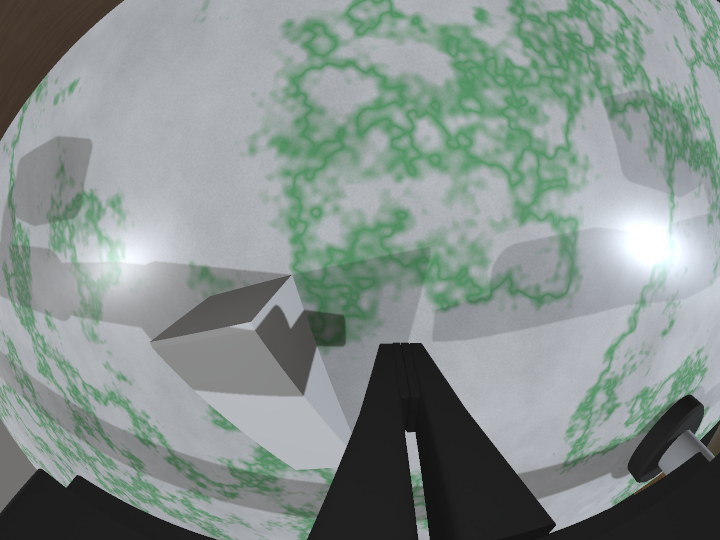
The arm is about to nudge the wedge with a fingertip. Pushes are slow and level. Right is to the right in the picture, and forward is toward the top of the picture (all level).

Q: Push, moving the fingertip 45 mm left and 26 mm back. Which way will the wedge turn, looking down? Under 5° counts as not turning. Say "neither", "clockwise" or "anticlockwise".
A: clockwise

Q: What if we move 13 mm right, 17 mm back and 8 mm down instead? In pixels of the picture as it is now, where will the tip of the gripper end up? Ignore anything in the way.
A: [427, 385]

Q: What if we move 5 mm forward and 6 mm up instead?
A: [402, 354]
